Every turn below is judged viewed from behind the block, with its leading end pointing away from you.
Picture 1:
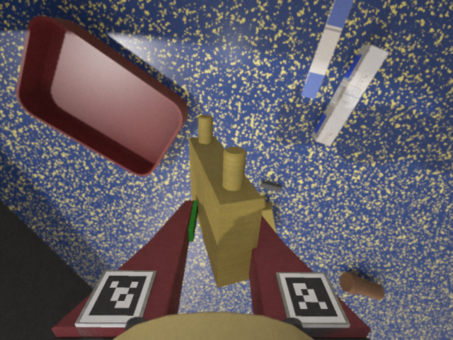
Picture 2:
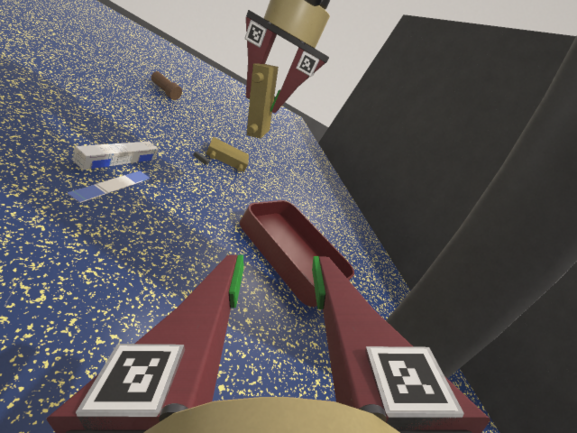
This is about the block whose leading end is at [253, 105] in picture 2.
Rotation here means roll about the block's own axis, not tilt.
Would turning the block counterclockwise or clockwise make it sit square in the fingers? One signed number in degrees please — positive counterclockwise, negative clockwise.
16
